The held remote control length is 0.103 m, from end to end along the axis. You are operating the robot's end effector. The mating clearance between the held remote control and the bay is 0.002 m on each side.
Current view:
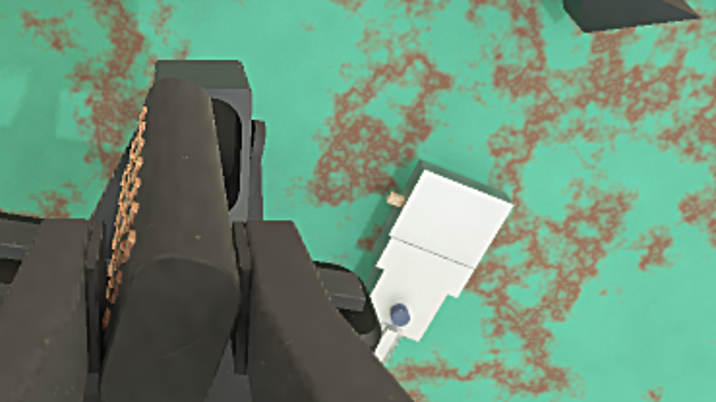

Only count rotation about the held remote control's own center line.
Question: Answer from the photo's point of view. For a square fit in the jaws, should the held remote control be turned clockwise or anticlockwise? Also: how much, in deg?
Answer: anticlockwise, 16°
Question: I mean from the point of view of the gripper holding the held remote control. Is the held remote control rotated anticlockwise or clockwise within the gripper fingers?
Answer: clockwise
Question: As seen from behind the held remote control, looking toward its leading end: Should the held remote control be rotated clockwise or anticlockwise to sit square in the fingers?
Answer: anticlockwise
